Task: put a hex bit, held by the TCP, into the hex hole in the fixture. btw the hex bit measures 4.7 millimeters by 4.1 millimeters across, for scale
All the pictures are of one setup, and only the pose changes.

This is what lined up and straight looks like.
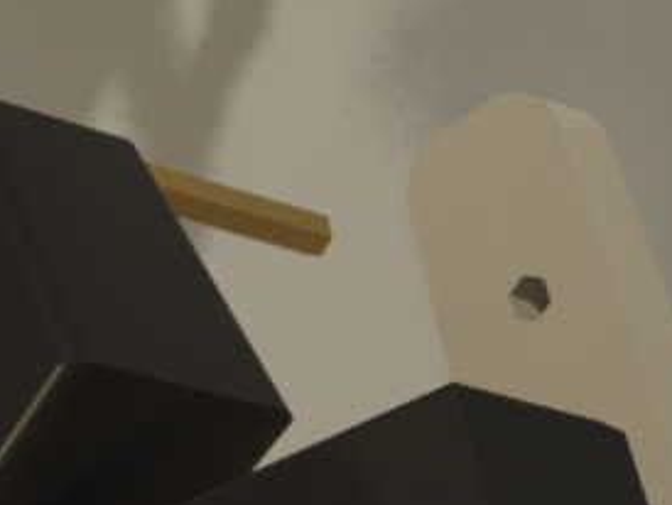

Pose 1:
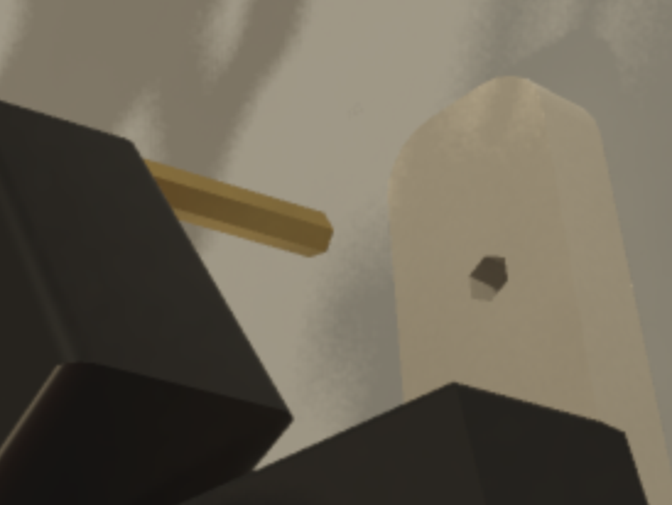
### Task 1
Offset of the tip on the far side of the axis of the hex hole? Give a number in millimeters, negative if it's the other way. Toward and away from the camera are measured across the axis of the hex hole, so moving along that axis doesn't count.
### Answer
2.5

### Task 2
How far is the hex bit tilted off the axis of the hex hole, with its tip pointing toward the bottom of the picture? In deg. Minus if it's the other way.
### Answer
-7

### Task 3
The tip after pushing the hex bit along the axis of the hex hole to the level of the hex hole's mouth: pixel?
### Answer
(456, 300)

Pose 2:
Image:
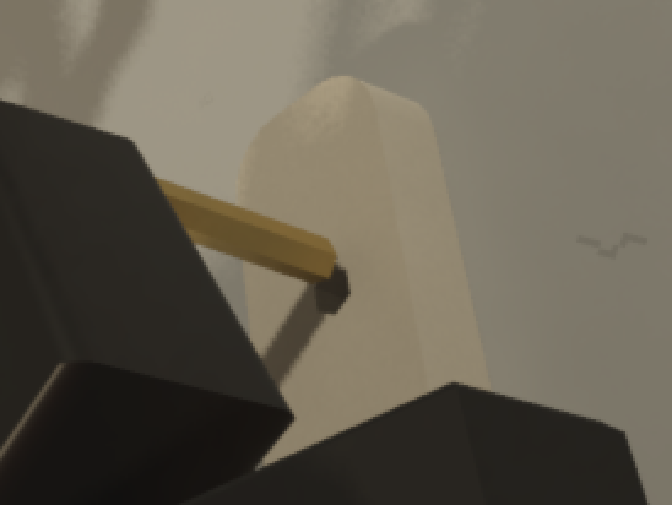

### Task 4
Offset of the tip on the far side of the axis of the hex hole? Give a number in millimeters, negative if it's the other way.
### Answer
0.3

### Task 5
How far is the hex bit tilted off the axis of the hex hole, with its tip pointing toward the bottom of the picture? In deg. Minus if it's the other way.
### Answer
0

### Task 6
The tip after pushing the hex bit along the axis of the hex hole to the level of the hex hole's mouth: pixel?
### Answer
(337, 267)

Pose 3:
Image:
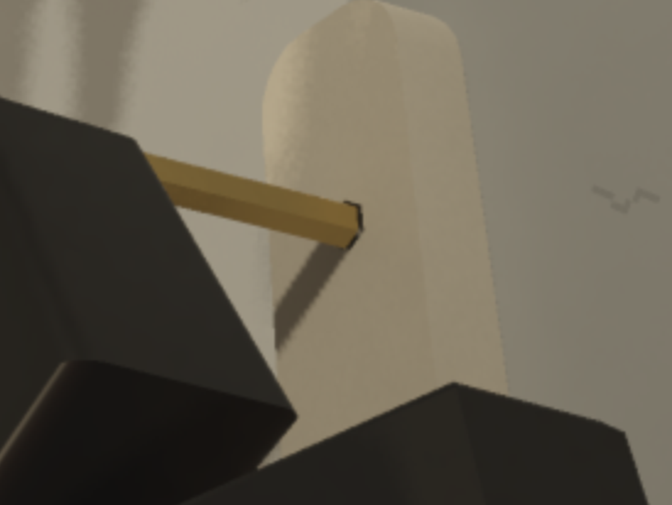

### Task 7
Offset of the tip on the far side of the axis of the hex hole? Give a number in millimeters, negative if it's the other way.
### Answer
0.0

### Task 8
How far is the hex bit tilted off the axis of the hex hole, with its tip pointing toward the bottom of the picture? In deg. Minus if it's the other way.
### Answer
0

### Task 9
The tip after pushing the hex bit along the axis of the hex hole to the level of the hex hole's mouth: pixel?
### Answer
(347, 226)

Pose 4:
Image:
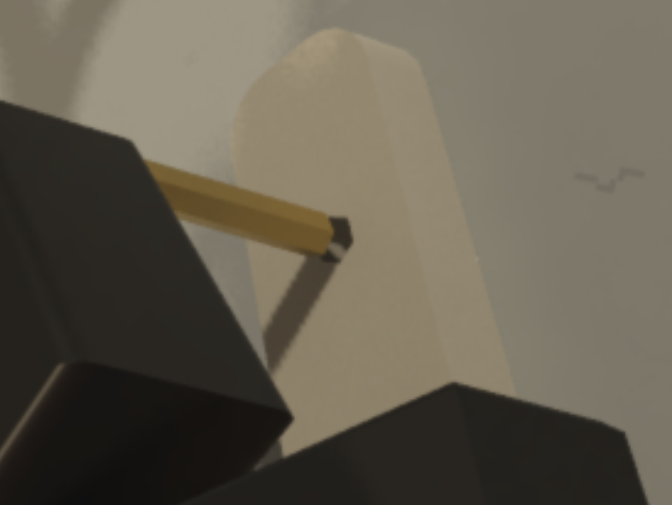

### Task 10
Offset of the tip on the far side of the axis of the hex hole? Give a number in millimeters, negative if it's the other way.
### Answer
0.1

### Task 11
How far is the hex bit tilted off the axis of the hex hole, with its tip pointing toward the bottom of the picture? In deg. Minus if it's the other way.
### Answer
0

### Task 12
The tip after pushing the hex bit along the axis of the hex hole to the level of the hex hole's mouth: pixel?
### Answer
(334, 240)

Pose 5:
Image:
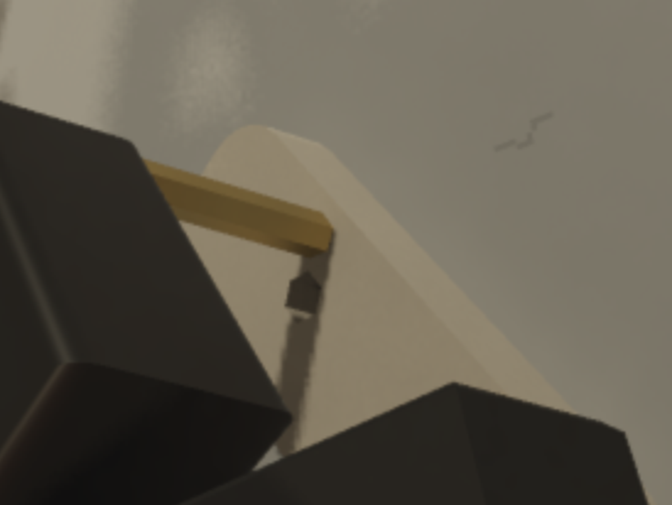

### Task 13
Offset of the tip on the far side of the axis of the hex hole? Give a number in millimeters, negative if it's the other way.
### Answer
-0.3

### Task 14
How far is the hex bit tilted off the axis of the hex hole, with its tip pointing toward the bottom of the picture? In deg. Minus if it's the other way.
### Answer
0

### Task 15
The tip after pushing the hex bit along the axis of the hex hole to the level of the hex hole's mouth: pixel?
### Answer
(320, 236)

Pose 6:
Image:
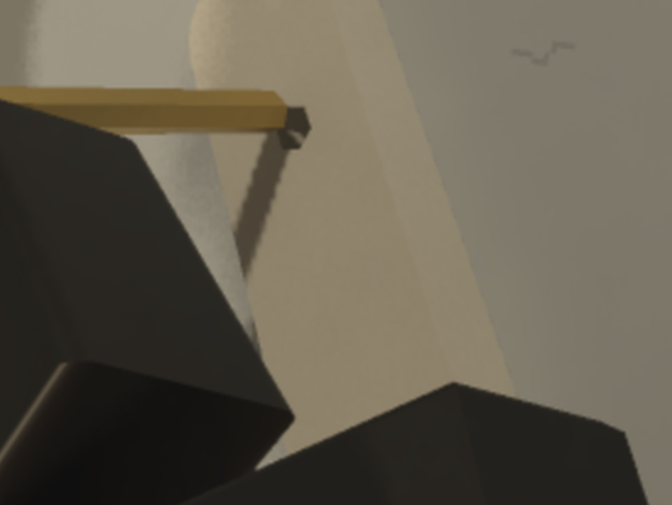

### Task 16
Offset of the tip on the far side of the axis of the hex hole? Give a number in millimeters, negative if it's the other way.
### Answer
1.0

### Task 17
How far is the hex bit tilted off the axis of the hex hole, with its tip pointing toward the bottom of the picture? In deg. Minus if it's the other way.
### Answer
-9

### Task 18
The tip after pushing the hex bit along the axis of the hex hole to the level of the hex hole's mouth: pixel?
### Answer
(289, 115)
